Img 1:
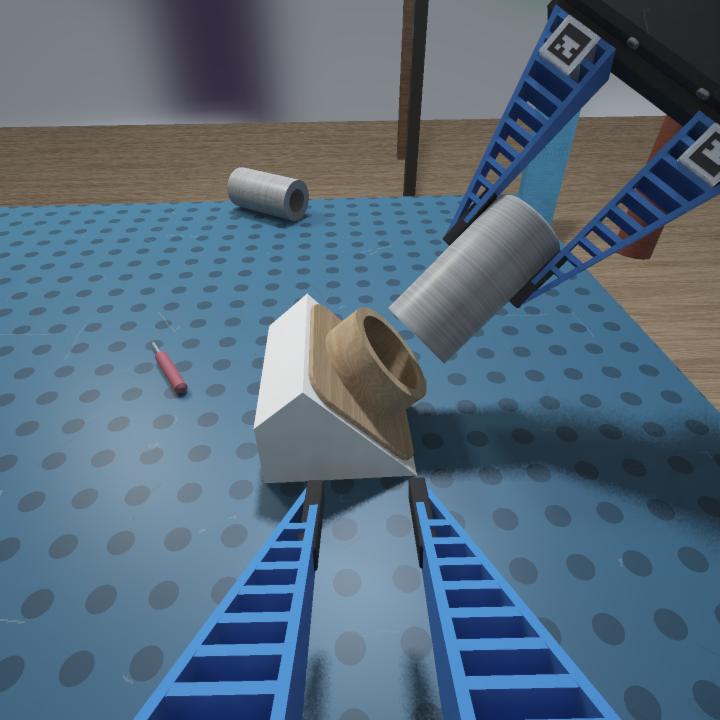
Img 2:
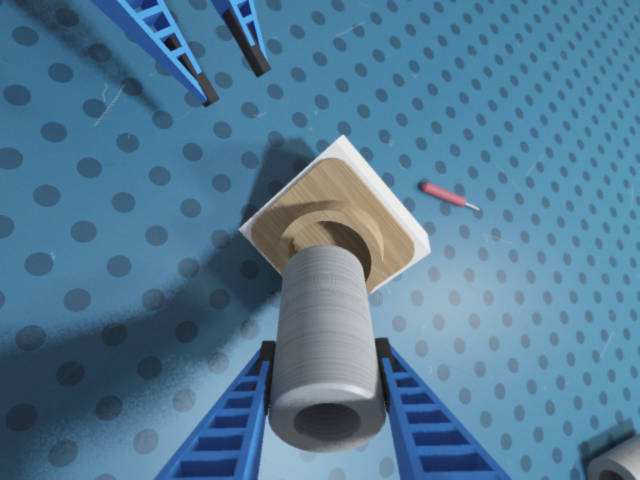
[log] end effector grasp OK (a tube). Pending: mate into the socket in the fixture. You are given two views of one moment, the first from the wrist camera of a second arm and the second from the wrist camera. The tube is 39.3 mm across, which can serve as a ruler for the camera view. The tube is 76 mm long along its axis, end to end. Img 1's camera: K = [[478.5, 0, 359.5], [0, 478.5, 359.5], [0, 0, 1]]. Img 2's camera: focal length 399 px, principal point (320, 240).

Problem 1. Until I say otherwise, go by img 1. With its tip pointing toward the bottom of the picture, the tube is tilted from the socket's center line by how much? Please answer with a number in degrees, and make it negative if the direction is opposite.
9
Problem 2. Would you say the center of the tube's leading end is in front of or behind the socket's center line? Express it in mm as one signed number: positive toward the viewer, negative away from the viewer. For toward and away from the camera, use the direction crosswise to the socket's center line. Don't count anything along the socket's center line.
-2.5
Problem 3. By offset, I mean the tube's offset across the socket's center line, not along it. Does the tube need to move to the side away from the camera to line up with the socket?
No
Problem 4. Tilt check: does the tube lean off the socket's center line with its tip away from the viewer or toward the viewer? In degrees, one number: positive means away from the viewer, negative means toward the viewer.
-15
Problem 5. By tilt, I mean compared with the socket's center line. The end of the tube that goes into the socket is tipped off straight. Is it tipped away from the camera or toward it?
toward
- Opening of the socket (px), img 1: (392, 351)
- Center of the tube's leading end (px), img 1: (416, 335)
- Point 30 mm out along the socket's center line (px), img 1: (440, 316)
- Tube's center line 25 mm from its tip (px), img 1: (452, 299)
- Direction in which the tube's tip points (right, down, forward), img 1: [-0.70, 0.70, 0.12]
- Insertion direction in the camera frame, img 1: [-0.75, 0.55, 0.38]
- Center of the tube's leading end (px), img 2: (323, 277)
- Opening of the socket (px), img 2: (328, 261)
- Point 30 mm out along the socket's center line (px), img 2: (317, 288)
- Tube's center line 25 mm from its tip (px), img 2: (324, 313)
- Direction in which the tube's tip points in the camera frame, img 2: [-0.01, -0.56, 0.83]
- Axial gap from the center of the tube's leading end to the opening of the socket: 14.0 mm
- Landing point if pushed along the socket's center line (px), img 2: (328, 266)
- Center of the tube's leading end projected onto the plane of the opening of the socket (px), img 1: (394, 351)
